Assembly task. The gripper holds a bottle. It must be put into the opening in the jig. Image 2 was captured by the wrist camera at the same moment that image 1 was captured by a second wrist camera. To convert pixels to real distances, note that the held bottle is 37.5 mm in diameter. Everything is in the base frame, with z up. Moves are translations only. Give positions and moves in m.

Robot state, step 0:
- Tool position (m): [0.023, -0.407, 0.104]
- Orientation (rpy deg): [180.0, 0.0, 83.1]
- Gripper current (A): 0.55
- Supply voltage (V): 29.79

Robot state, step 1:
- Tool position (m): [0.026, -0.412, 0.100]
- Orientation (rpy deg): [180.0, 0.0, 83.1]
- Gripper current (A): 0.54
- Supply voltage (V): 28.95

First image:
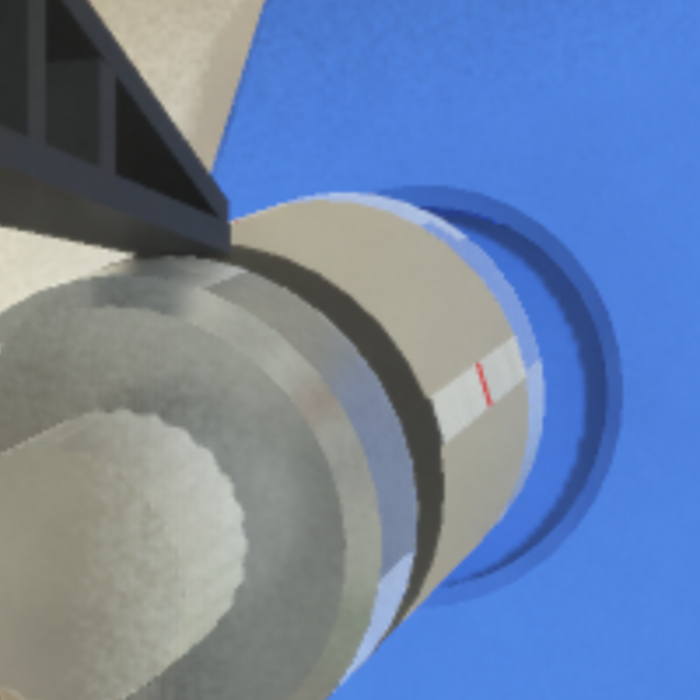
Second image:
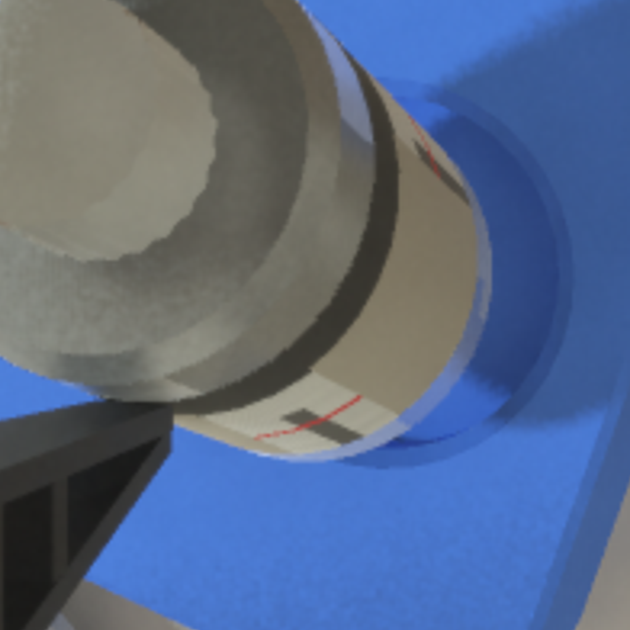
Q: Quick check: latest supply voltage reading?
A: 28.95 V
